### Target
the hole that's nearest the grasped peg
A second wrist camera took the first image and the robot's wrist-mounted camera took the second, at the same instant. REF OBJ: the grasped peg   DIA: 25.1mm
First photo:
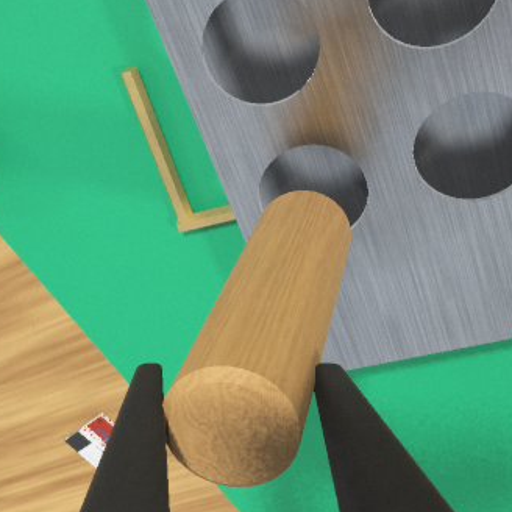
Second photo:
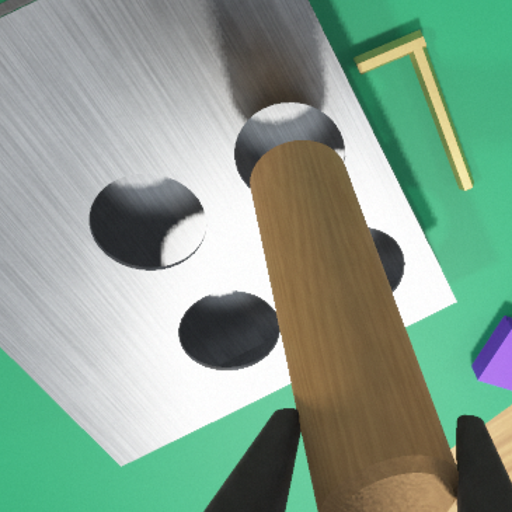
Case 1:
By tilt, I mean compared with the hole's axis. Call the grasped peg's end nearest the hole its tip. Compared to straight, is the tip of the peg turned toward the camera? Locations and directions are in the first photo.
No

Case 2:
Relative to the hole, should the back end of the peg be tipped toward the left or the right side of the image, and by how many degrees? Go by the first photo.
Toward the right side, 3 degrees

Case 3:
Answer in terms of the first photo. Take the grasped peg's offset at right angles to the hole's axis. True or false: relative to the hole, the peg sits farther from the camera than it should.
True

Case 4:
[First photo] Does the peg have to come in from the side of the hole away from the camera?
Yes

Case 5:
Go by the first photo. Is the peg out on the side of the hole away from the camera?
Yes
